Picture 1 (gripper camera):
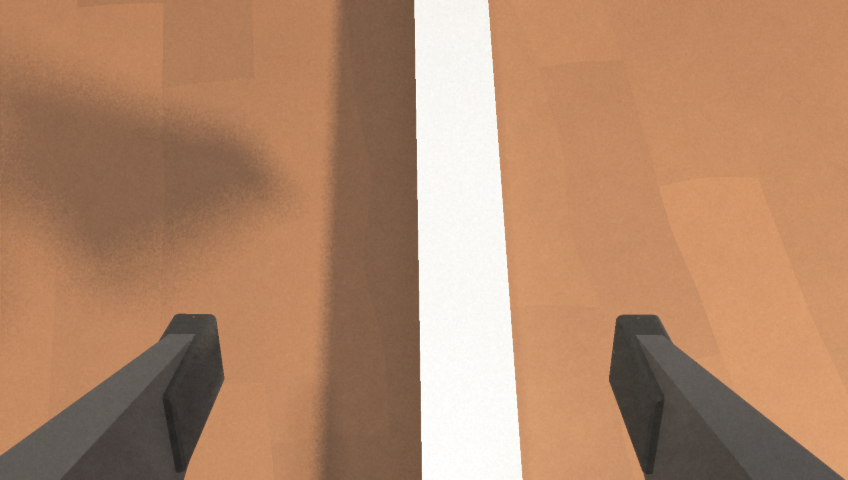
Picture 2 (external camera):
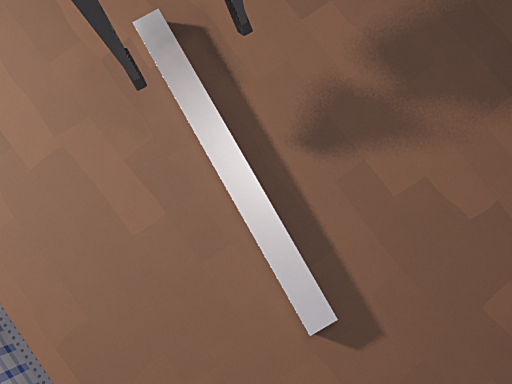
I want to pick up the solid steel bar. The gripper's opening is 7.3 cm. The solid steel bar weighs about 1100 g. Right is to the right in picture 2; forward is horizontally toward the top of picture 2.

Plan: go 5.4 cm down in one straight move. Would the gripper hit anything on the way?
No.
